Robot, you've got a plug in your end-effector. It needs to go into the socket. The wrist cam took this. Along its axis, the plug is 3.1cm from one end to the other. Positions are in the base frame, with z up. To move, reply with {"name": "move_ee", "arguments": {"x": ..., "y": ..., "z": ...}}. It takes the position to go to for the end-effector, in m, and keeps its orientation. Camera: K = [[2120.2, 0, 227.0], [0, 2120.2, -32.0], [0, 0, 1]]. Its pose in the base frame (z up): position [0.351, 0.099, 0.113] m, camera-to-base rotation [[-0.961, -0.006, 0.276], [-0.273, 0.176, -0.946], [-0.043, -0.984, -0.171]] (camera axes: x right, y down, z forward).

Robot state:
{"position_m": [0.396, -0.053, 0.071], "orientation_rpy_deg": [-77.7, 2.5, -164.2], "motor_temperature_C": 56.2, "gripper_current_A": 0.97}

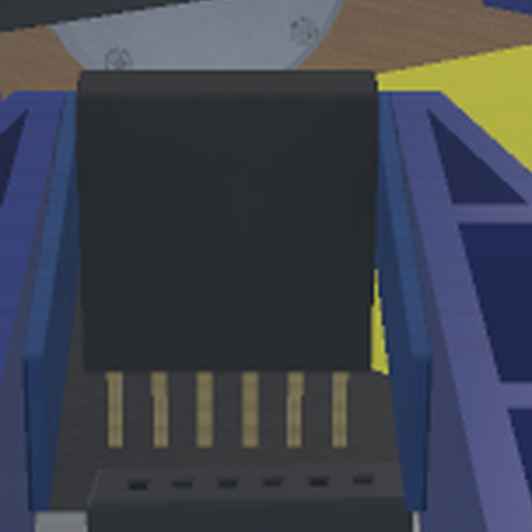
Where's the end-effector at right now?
[0.396, -0.053, 0.071]
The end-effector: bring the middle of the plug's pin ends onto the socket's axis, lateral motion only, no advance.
{"name": "move_ee", "arguments": {"x": 0.393, "y": -0.050, "z": 0.071}}
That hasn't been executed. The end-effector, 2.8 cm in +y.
{"name": "move_ee", "arguments": {"x": 0.396, "y": -0.025, "z": 0.071}}
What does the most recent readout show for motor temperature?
56.2 C
